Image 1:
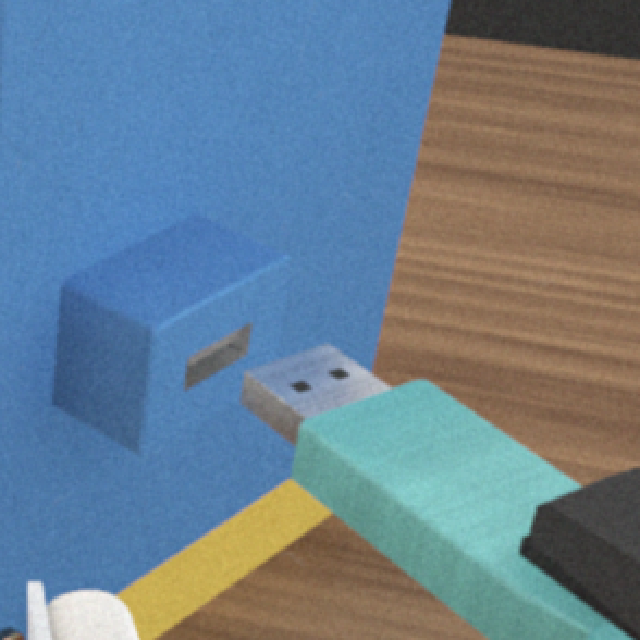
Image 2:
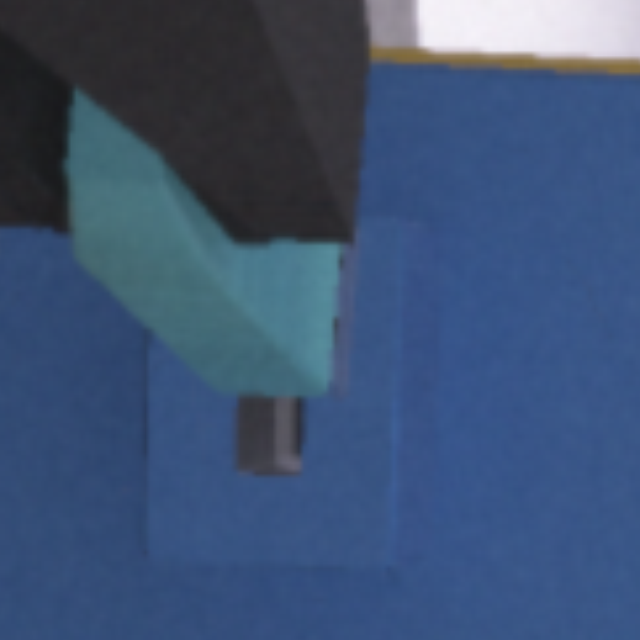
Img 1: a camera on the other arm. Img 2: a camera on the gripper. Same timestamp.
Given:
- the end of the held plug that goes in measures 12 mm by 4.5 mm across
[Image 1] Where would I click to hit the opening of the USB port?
[218, 356]
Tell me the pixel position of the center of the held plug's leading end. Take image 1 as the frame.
[283, 372]
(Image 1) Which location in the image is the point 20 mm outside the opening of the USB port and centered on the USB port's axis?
[357, 428]
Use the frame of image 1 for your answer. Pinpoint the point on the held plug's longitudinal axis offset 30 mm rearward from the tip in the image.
[479, 519]
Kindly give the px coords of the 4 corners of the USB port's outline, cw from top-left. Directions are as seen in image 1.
[187, 358], [252, 321], [247, 354], [183, 392]
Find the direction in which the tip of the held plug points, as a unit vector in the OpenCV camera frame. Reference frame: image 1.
[-0.49, -0.52, 0.70]
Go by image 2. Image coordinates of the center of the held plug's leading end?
[321, 312]
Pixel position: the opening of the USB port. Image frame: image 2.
[270, 390]
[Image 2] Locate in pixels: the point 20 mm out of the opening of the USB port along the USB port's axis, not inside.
[194, 391]
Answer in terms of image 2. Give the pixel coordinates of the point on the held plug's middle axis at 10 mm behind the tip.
[288, 272]
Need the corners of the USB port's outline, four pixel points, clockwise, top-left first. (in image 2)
[239, 303], [306, 306], [301, 476], [234, 473]
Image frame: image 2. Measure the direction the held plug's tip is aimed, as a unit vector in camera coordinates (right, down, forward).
[-0.03, 0.16, 0.99]
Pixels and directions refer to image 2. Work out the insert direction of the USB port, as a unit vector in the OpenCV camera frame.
[-0.01, -0.08, 1.00]
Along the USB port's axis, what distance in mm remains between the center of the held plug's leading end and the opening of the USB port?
12.8 mm
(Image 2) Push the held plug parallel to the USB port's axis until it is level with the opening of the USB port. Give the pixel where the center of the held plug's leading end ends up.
[362, 316]
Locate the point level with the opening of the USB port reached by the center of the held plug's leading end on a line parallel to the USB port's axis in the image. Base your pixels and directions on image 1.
[194, 327]
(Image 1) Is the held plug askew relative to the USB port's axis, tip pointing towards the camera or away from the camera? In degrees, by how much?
away, 11°
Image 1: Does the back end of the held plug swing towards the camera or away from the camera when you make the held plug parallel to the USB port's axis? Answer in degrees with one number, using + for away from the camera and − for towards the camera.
+11
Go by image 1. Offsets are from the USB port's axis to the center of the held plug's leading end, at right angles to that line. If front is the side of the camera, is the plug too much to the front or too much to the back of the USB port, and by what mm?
Too much to the front, 8.4 mm.
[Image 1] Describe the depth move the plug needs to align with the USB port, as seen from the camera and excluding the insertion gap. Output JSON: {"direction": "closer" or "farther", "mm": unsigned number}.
{"direction": "farther", "mm": 8.4}
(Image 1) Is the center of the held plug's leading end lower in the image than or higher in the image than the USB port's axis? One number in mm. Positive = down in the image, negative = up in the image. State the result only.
-1.8
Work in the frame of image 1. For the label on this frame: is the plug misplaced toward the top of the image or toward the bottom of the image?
Top
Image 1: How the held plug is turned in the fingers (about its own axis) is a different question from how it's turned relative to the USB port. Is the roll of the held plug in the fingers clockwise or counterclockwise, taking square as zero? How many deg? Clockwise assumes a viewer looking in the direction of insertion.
0°
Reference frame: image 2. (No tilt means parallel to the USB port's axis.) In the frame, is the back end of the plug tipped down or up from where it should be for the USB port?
up
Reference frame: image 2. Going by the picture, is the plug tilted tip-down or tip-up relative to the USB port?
tip-down
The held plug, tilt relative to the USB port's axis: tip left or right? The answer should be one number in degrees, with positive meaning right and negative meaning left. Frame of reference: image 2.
-1
